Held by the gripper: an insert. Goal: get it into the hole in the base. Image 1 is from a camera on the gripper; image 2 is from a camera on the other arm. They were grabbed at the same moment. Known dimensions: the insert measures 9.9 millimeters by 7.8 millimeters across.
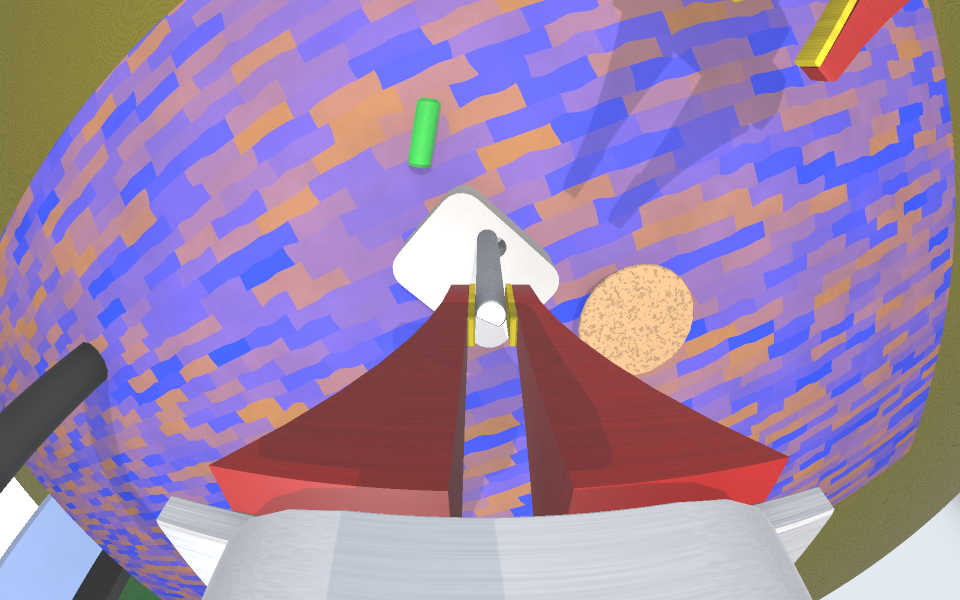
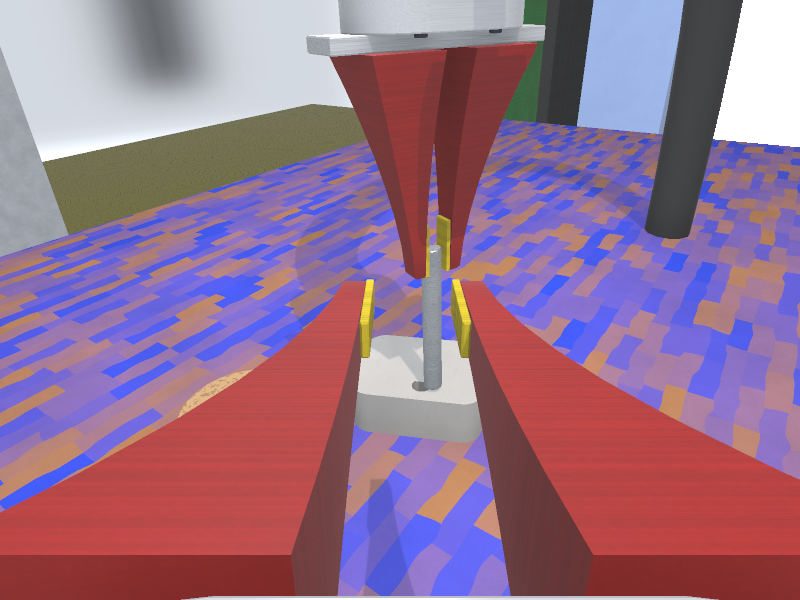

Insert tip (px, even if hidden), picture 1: [487, 238]
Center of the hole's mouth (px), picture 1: [495, 247]
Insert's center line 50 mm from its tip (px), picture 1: [489, 276]
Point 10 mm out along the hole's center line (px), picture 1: [496, 253]
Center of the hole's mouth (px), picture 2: [421, 385]
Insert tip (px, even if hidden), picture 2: [432, 384]
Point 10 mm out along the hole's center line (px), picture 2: [421, 371]
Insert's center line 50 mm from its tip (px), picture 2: [431, 306]
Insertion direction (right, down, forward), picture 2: [0.03, 0.87, 0.49]
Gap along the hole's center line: 2.0 mm
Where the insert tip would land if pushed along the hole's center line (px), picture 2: [432, 387]
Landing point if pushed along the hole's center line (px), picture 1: [487, 237]

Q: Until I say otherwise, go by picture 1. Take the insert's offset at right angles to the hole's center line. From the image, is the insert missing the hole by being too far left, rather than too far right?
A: Yes

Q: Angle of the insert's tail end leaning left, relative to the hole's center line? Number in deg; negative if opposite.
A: 0

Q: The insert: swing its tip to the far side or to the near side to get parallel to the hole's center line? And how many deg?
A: Far side, 1 degree

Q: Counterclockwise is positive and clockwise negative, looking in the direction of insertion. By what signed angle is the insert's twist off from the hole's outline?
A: +16°

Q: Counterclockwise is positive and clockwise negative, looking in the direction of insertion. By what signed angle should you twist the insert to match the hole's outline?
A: -16°

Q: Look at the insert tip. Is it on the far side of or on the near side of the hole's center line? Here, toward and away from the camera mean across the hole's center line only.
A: Near side

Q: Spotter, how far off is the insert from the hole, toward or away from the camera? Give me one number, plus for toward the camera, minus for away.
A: +5.5 mm

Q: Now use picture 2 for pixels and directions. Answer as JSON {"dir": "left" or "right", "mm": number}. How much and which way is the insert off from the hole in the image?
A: {"dir": "right", "mm": 6.4}

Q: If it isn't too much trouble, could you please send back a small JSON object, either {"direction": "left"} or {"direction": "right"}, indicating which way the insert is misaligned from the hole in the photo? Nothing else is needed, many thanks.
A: {"direction": "right"}
